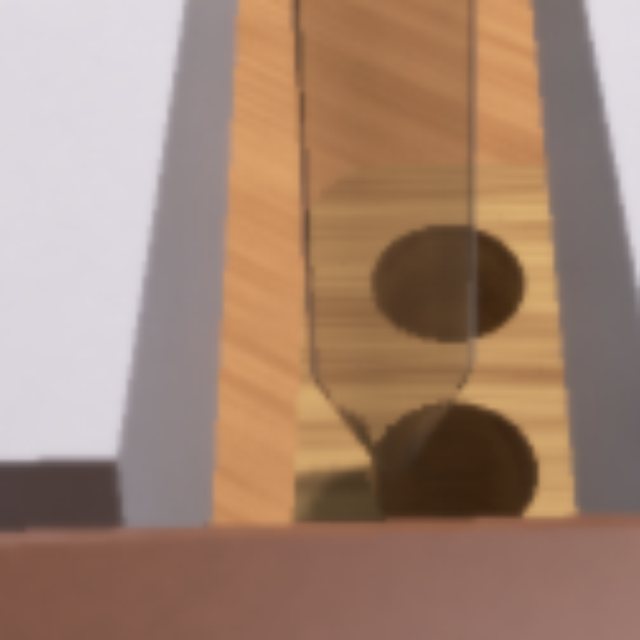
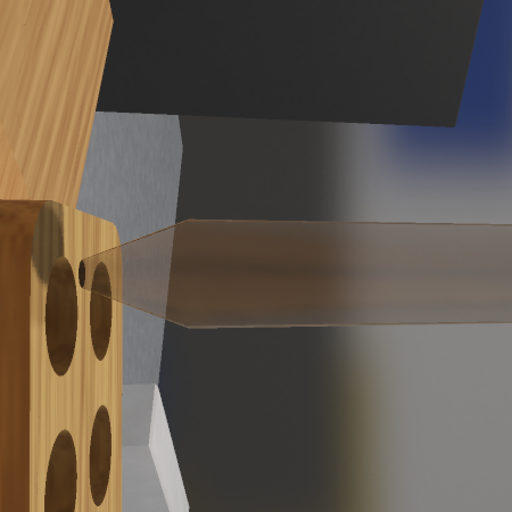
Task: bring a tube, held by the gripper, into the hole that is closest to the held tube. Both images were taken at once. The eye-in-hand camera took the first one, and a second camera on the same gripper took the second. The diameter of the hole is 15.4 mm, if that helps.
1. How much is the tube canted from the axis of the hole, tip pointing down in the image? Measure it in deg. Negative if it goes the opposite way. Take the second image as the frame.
0
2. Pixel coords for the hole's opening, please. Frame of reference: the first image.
[453, 470]
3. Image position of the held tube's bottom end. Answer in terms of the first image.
[393, 455]
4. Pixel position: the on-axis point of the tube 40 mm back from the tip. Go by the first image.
[386, 117]
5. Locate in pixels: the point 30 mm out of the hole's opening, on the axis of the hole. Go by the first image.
[453, 227]
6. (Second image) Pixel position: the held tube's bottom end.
[81, 273]
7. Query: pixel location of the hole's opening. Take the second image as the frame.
[62, 316]
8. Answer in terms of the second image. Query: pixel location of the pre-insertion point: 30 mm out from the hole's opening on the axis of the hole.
[301, 313]
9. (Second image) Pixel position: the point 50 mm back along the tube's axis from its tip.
[459, 273]
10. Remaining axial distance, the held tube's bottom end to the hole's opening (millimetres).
2.3 mm
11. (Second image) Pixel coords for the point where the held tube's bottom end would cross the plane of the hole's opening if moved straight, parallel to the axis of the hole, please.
[62, 273]
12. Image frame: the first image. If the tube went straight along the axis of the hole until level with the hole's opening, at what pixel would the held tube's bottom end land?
[393, 472]
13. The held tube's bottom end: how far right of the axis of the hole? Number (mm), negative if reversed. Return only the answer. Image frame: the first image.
-5.5
